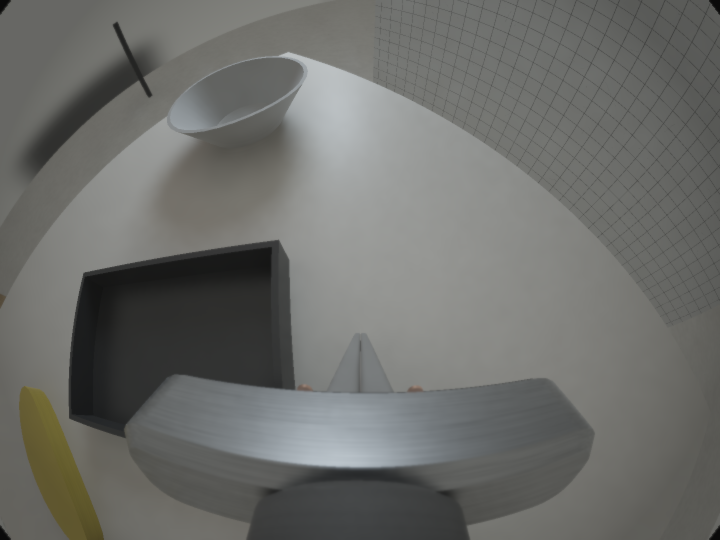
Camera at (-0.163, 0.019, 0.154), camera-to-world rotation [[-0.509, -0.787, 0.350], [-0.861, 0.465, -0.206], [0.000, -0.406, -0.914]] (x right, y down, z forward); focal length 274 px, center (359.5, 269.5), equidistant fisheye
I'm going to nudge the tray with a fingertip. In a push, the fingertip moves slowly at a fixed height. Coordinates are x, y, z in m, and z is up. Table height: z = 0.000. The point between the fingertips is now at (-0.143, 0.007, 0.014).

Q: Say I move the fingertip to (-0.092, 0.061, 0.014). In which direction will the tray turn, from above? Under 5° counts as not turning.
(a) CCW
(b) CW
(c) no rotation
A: a

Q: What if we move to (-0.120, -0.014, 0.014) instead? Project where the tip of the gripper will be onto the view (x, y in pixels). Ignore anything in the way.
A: (372, 284)

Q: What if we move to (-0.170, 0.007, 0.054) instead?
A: (400, 385)
